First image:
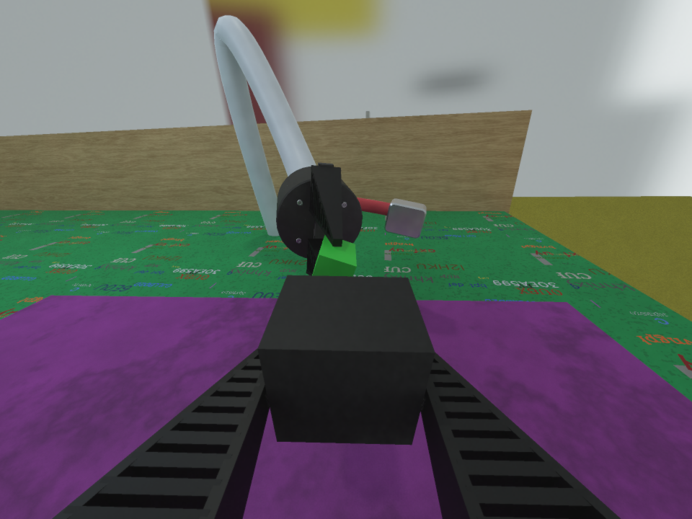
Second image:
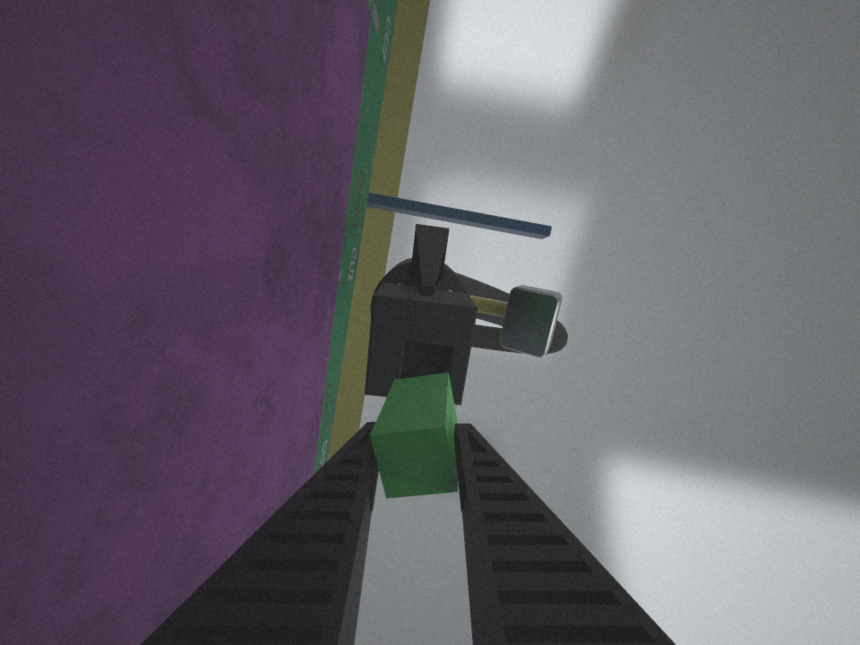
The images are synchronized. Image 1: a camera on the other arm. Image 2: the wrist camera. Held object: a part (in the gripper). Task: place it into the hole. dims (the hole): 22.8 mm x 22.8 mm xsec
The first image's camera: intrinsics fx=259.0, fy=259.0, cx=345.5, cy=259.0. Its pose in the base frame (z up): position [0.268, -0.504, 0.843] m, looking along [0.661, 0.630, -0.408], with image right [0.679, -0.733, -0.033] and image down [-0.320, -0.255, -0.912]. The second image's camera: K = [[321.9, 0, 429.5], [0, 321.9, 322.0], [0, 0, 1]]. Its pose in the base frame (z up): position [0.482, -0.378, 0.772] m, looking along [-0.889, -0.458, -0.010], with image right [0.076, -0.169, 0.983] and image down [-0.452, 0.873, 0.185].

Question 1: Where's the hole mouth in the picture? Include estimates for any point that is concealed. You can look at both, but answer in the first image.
[333, 311]
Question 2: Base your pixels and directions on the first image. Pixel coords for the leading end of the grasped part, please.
[332, 277]
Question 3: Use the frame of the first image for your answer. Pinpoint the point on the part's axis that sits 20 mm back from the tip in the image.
[334, 263]
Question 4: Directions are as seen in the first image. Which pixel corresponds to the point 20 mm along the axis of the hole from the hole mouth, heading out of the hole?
[335, 287]
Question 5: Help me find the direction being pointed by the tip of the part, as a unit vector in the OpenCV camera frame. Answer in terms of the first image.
[-0.01, 0.39, -0.92]
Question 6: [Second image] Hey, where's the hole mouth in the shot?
[426, 366]
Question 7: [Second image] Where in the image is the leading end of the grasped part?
[426, 401]
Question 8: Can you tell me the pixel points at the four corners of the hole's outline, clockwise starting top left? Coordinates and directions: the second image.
[405, 341], [453, 346], [446, 390], [399, 385]
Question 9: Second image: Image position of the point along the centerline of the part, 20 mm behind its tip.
[420, 429]
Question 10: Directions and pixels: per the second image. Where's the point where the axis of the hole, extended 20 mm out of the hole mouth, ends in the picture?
[426, 384]
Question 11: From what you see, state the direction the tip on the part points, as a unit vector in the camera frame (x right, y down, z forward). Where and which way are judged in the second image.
[0.08, -0.25, 0.97]
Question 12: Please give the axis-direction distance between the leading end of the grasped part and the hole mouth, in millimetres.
29
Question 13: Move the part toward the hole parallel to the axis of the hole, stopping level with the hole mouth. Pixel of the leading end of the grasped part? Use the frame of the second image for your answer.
[425, 371]
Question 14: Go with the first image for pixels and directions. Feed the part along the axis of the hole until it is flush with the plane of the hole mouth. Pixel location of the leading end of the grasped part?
[328, 311]
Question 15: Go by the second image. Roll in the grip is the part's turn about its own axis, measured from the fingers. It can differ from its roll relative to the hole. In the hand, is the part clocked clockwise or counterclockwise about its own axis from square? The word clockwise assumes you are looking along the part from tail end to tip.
Counterclockwise
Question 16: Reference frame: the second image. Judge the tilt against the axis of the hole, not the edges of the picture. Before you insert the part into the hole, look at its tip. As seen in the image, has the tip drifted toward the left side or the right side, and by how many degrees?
The right side, 6 degrees
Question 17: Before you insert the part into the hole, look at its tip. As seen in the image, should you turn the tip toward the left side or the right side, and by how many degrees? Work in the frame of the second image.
The left side, 6 degrees
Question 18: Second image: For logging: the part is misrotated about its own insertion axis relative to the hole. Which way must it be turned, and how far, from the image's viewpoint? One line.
clockwise 18 degrees
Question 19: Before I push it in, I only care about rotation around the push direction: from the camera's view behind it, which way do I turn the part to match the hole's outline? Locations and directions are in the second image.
Clockwise
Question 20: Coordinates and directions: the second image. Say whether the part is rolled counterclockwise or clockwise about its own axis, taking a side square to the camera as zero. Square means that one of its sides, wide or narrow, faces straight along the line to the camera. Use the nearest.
Counterclockwise
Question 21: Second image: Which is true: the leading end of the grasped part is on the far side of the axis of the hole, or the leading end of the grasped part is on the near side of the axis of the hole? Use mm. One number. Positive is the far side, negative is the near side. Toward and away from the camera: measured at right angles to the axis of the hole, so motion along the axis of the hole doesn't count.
3
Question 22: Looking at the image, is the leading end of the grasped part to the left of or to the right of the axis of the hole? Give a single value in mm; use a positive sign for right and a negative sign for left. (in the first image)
-3
